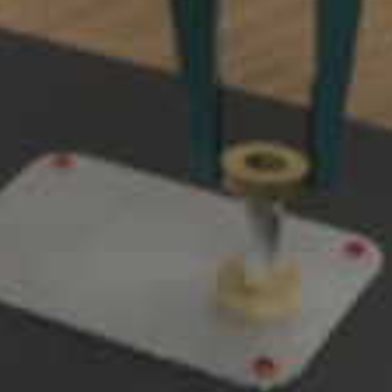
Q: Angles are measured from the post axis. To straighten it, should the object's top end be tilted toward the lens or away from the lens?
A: Toward the lens, 5 degrees.
